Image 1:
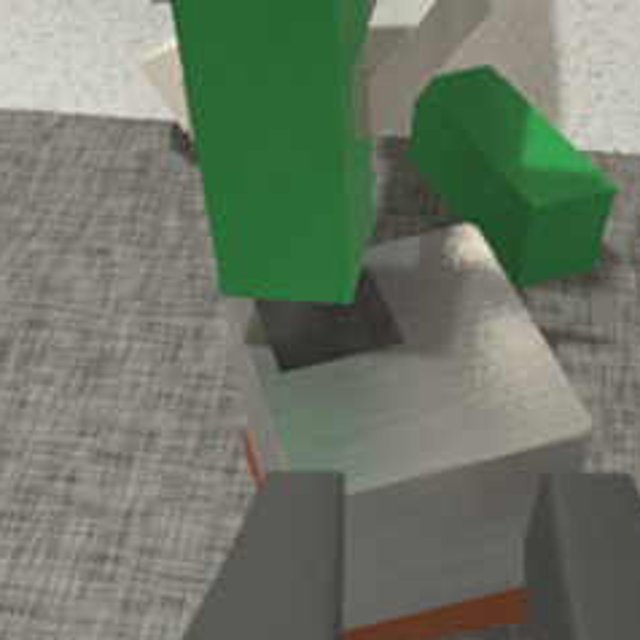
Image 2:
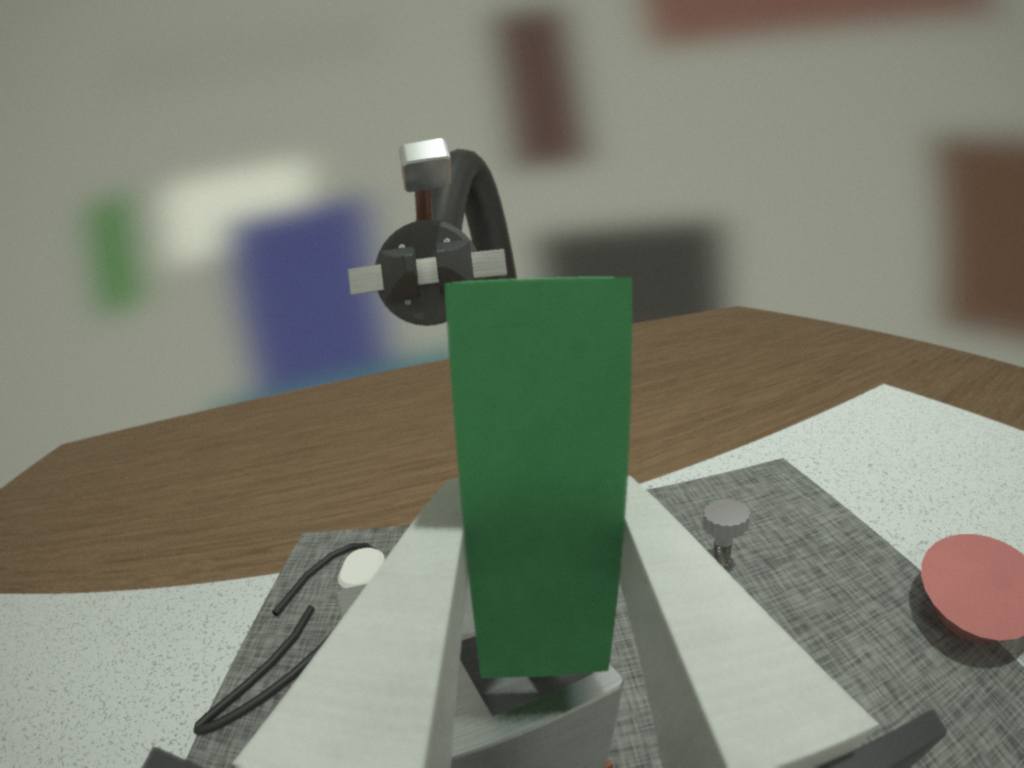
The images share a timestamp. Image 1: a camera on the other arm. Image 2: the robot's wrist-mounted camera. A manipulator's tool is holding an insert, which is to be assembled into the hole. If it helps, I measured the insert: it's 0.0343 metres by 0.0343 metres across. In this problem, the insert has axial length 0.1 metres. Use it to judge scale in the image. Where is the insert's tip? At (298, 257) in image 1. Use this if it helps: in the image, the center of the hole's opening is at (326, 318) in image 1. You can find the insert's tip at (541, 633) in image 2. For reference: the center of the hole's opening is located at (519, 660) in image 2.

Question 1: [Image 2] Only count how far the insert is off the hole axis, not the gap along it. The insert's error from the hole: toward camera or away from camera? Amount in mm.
Toward camera, 3.7 mm.

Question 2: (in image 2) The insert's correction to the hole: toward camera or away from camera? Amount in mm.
Away from camera, 3.7 mm.

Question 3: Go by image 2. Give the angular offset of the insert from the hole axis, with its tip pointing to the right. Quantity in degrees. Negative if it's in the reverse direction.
0

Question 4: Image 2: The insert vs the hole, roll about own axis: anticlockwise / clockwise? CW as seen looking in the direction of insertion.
Clockwise

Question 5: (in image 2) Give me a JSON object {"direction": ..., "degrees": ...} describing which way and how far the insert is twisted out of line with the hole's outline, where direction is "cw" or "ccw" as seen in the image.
{"direction": "cw", "degrees": 26}

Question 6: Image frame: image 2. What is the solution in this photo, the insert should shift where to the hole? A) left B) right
A

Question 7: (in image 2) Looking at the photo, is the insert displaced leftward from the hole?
No

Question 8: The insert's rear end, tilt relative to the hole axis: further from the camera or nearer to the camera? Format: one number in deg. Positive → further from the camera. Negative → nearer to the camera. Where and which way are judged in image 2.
+1

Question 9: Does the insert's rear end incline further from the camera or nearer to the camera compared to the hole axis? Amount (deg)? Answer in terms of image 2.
Further, 1 degree
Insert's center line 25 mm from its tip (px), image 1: (290, 171)
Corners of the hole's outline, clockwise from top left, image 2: (451, 643), (540, 612), (593, 673), (492, 716)
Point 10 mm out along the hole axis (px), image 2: (518, 640)
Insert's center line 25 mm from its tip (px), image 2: (541, 569)
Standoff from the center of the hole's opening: 16.5 mm
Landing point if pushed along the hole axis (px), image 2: (542, 667)
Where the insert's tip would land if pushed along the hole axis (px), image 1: (303, 308)
